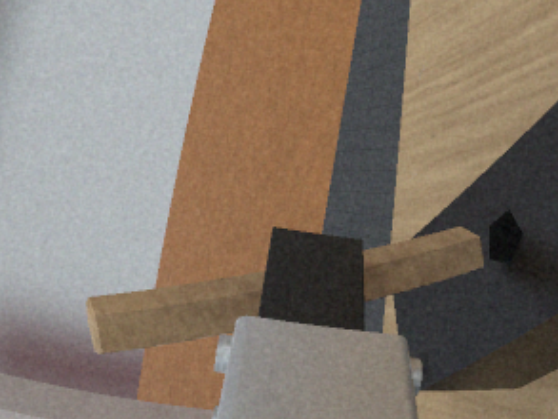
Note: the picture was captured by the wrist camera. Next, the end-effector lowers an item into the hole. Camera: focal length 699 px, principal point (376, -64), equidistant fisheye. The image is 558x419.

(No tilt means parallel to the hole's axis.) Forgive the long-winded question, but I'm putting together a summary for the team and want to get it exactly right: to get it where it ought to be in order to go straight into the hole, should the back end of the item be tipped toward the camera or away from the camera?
Away

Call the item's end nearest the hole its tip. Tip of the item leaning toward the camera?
No

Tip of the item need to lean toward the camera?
Yes

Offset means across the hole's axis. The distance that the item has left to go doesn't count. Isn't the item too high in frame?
No

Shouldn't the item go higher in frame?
Yes

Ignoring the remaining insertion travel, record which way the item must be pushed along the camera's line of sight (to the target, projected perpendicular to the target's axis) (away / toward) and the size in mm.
Toward, 3.0 mm

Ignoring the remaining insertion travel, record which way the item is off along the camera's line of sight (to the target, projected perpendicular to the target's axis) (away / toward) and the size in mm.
Away, 3.0 mm

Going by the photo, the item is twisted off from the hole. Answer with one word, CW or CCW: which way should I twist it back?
CW

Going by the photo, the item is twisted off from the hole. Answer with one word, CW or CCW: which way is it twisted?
CCW

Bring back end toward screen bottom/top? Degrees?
Toward screen top, 19°

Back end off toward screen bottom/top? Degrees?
Toward screen bottom, 19°

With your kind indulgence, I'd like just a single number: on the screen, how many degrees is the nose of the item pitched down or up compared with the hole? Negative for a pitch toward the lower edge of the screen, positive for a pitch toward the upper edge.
+19°
